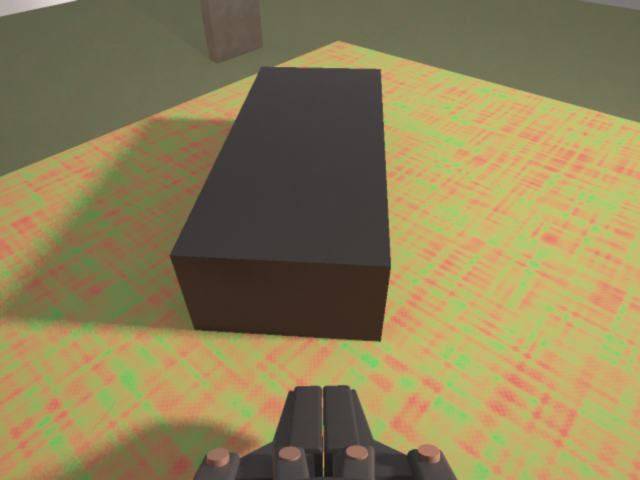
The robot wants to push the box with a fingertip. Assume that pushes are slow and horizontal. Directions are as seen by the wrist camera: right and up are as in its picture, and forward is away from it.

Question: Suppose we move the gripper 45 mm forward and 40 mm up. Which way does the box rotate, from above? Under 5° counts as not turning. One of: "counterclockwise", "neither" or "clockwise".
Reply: neither
